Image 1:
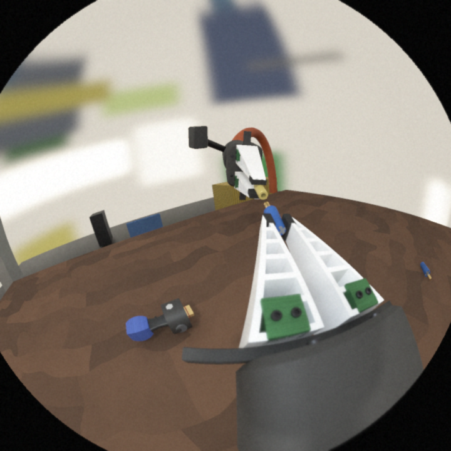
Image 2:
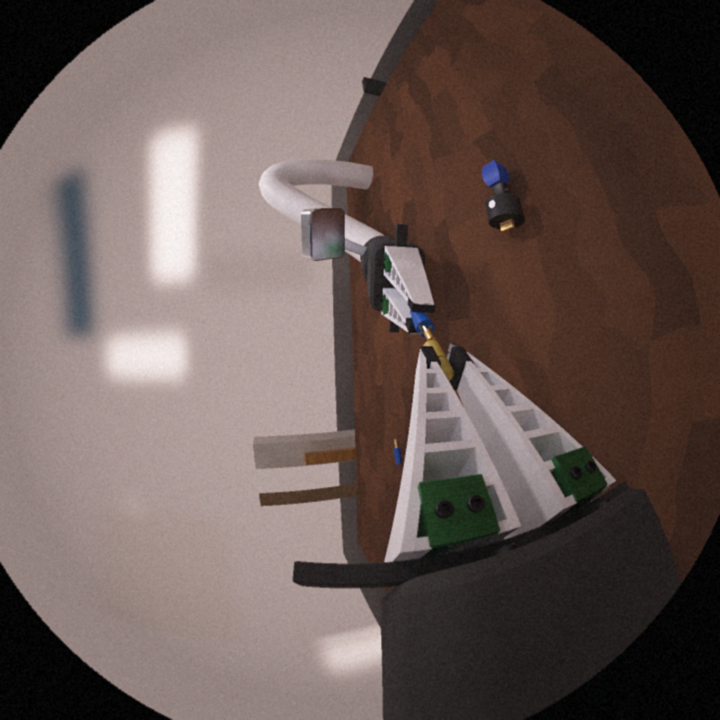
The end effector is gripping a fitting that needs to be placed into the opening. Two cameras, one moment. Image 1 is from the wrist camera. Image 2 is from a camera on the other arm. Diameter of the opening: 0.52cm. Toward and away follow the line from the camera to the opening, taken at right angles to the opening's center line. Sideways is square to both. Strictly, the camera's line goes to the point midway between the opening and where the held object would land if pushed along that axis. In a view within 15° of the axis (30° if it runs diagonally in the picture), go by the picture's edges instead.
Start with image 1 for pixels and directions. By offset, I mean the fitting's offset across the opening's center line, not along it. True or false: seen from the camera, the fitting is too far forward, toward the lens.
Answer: False
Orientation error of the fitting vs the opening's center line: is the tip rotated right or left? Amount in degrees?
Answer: 0°
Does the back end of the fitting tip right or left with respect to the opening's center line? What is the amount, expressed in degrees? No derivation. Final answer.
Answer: 0°
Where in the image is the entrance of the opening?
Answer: (263, 195)
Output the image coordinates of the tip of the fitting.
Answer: (266, 203)
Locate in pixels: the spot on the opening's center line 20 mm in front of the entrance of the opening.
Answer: (268, 204)
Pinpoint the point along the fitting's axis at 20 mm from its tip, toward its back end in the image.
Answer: (272, 214)
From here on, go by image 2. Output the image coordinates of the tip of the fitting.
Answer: (431, 340)
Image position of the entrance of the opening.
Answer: (430, 347)
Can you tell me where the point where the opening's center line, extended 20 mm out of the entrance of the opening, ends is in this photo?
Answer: (422, 331)
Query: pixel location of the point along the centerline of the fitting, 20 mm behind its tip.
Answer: (423, 325)
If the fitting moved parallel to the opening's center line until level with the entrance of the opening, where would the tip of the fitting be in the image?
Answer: (436, 348)
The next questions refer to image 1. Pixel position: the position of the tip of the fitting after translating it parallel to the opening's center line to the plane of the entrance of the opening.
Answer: (263, 199)
